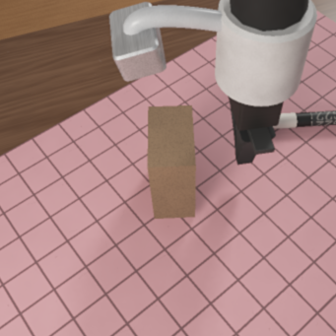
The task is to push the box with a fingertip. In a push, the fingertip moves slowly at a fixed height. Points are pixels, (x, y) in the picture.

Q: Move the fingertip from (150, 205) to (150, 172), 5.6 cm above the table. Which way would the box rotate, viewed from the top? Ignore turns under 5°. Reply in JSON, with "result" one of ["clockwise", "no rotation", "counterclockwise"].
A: {"result": "clockwise"}
